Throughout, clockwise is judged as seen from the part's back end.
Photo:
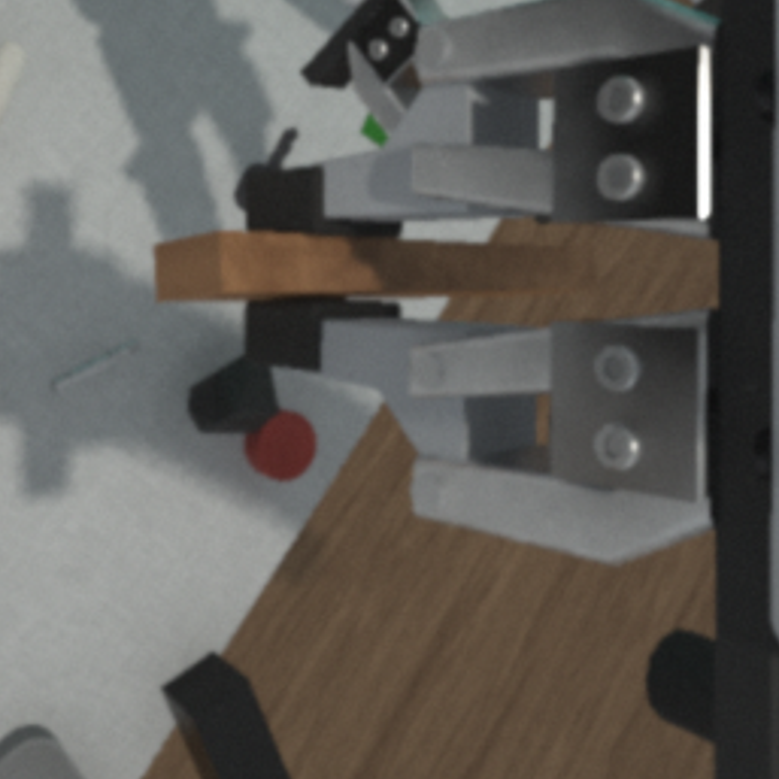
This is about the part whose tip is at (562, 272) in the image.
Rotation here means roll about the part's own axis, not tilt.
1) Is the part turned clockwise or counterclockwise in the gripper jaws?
Counterclockwise

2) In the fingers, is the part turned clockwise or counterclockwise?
Counterclockwise
